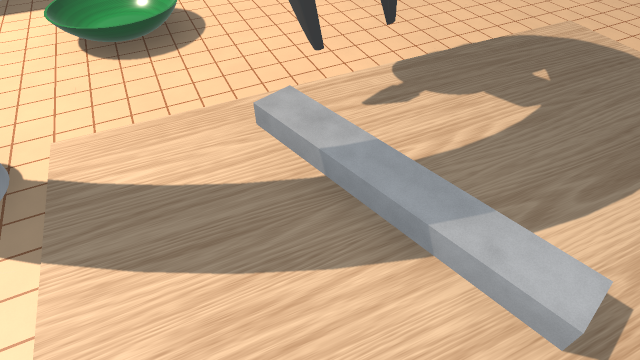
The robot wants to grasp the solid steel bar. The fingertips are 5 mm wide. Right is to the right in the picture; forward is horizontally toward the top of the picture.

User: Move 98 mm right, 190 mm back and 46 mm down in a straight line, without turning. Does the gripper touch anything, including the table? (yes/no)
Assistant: yes
